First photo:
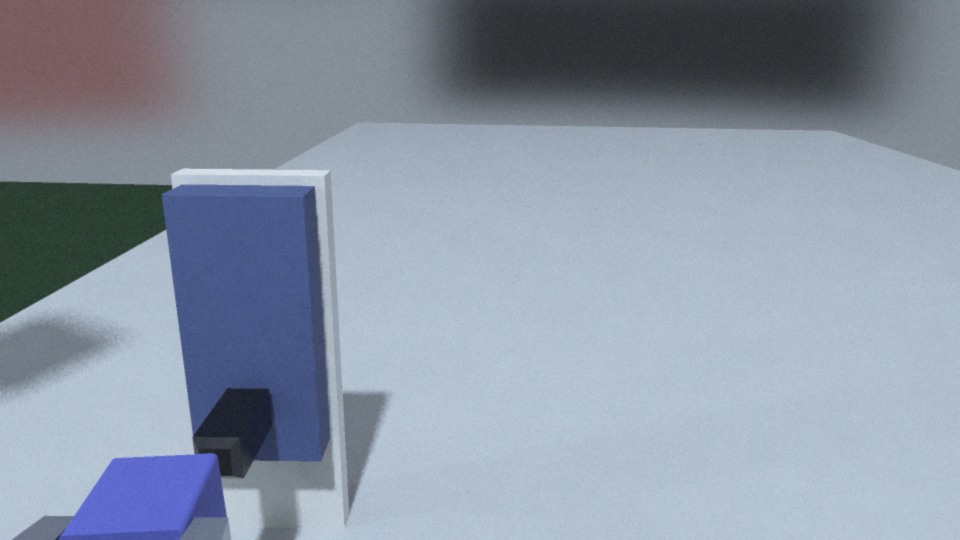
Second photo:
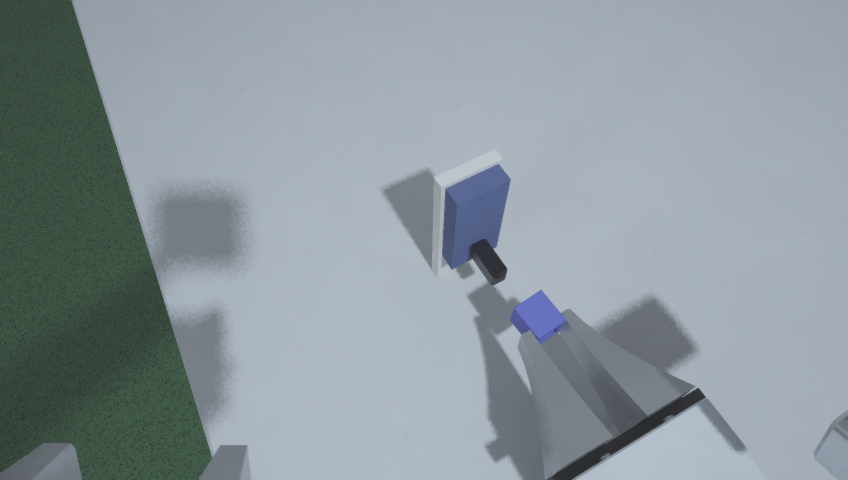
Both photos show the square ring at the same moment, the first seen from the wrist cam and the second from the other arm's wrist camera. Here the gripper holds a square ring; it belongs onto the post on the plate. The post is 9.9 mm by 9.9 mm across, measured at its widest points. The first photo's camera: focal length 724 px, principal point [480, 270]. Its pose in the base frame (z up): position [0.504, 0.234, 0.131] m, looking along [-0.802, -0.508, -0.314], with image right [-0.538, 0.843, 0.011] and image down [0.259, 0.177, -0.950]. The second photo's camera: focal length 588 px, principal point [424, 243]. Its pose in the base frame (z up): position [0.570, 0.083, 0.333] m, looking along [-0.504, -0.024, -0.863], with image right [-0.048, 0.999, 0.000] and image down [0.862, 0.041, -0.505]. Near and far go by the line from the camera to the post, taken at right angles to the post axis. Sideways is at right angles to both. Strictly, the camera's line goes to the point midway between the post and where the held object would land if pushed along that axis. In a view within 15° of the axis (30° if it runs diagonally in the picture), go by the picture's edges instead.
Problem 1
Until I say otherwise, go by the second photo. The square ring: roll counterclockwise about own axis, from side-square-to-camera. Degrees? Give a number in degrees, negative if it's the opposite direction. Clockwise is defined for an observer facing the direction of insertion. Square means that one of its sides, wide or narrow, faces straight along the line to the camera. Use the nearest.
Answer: -21

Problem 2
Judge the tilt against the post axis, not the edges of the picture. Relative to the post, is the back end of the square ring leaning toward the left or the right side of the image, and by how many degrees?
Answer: Toward the right side, 3 degrees

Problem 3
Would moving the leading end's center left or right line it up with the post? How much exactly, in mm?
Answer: left, 2.8 mm

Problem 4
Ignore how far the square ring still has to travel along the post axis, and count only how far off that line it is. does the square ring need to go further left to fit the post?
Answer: yes

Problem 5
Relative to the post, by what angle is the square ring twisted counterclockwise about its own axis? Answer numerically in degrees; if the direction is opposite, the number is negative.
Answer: 1

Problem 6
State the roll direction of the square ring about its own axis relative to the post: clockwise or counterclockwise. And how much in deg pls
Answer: counterclockwise, 1°

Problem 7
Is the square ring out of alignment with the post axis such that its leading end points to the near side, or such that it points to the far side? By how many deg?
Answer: near side, 4°

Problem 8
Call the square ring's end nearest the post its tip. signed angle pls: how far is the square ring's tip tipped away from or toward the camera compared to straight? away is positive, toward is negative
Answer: -4°

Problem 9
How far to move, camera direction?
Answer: 6.0 mm away from the camera.

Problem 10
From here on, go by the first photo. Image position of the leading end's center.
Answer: [172, 497]

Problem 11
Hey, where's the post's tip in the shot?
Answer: [215, 462]

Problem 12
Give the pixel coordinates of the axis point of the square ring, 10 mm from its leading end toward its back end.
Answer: [153, 536]

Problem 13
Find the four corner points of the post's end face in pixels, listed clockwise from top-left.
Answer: [198, 448], [229, 448], [232, 476], [201, 475]

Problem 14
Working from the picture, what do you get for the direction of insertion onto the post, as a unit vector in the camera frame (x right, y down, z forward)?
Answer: [0.01, -0.31, 0.95]

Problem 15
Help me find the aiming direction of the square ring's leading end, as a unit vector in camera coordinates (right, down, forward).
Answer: [-0.07, -0.35, 0.93]

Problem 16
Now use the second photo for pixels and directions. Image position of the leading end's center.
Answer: [525, 304]

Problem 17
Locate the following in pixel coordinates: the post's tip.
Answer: [500, 279]

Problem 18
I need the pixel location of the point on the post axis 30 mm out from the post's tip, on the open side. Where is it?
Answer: [532, 323]

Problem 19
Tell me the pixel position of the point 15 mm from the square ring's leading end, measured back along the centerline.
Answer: [543, 327]

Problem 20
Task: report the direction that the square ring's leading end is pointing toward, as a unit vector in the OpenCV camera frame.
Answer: [-0.56, -0.73, 0.39]

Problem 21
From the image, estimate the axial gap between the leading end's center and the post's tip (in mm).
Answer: 21.1 mm

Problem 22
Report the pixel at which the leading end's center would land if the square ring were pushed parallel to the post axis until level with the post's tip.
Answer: [502, 273]

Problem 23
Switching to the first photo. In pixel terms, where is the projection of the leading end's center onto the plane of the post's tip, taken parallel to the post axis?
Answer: [214, 434]

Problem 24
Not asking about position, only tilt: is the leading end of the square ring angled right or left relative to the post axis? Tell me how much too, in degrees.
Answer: left, 5°

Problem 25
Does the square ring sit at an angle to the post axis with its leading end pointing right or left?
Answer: left
